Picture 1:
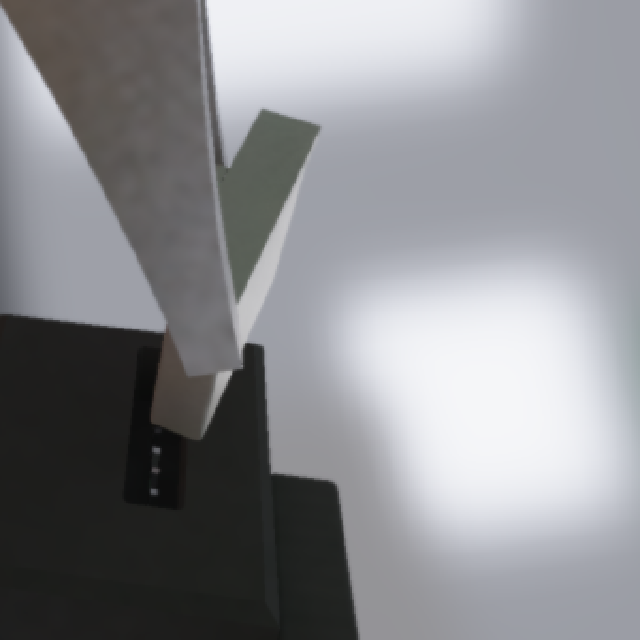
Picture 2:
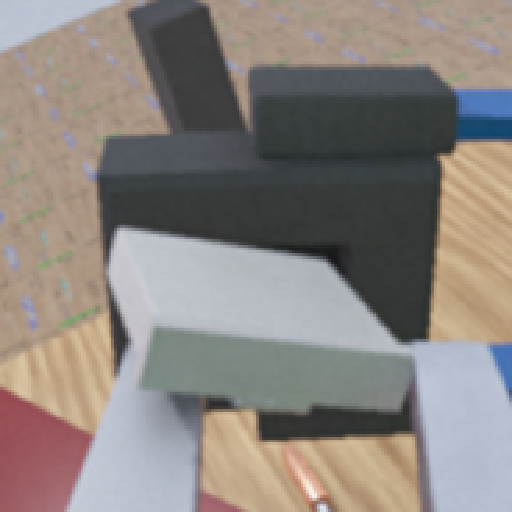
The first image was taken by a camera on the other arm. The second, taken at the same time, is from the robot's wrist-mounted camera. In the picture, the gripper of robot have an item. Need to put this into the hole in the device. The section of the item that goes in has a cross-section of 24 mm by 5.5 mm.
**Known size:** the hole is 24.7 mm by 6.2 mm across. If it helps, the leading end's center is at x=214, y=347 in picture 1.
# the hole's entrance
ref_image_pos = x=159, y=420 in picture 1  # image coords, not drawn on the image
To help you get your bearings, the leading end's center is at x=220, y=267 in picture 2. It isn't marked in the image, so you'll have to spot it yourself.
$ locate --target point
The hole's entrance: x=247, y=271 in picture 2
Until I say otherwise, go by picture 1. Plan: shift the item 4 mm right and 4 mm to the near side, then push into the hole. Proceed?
Not yet. That move goes the wrong way. Swing the item's tail end 12.8° to the far side, pivoting on its leading end. Twist it 17.6° counterclockwise, as seen from its tail end. Move the item 4 mm left and 4 mm to the near side. Then push it straight in.

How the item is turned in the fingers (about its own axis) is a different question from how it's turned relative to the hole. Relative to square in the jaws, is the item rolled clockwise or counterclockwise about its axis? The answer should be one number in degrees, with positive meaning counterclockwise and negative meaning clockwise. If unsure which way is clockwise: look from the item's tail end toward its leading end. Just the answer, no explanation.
-17.5

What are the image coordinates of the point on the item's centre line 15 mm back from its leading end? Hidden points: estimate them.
x=237, y=251

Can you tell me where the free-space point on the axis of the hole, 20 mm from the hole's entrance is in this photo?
x=182, y=272

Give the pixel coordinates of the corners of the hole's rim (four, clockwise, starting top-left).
x=138, y=345, x=190, y=352, x=185, y=511, x=122, y=502

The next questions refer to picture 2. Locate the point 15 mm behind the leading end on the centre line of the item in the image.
x=262, y=335

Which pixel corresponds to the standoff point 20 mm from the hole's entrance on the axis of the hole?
x=261, y=361

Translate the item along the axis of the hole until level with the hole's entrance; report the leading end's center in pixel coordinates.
x=216, y=235

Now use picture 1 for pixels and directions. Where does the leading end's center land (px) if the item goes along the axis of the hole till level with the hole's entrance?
x=203, y=404

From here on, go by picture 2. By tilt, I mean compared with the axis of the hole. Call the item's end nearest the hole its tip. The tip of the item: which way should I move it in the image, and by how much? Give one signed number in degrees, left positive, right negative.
-12.8°

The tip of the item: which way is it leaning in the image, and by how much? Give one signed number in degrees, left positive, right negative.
12.8°
